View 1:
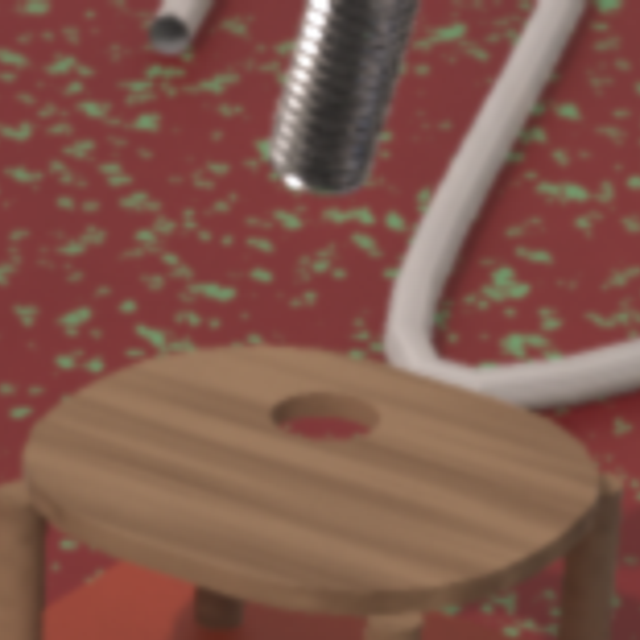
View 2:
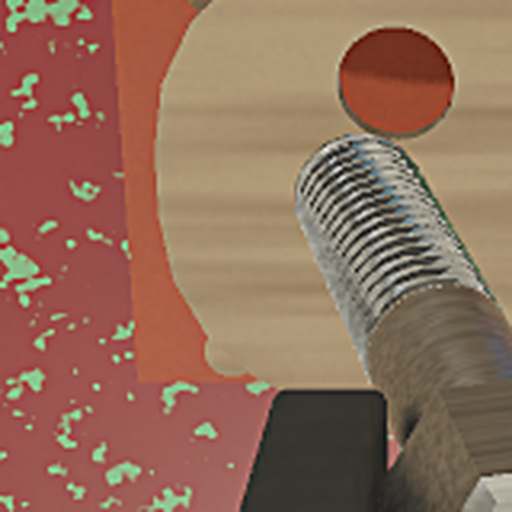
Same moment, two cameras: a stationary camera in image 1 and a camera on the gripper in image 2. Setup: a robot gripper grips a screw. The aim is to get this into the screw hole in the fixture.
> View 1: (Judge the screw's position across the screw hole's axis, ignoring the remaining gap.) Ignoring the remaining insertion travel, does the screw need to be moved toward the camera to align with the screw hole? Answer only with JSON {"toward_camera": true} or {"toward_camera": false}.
{"toward_camera": false}

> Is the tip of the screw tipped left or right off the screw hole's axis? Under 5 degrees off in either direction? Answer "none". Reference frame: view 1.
left

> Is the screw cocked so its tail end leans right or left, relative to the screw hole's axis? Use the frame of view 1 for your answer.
right

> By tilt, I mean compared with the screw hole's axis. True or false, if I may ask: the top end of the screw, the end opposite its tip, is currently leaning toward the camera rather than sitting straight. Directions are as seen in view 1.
True

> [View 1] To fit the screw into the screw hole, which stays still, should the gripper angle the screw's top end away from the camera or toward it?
Angle the top end 15.6 degrees away from the camera.
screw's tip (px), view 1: (317, 164)
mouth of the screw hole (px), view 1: (325, 416)
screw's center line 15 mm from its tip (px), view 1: (354, 34)
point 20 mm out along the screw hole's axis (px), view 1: (336, 218)
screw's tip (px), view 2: (356, 190)
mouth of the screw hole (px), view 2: (395, 83)
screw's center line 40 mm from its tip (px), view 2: (502, 473)
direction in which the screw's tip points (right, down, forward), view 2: [-0.33, -0.43, 0.84]
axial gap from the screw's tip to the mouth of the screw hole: 25.6 mm
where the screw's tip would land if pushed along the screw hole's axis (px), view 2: (381, 101)
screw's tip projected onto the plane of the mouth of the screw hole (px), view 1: (304, 418)

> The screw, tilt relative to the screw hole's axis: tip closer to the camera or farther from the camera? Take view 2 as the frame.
closer
